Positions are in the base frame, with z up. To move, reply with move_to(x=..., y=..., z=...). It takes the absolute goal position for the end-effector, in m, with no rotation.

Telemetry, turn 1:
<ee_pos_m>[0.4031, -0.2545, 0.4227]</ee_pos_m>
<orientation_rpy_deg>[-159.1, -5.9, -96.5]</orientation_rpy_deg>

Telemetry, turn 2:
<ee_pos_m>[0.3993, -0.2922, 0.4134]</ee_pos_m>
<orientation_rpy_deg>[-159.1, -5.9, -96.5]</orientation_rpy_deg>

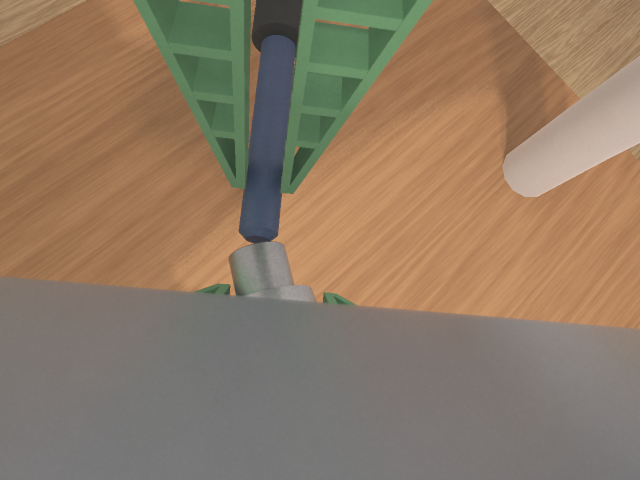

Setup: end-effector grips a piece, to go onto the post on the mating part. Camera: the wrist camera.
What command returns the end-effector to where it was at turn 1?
move_to(x=0.4031, y=-0.2545, z=0.4227)
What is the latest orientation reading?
[-159.1, -5.9, -96.5]
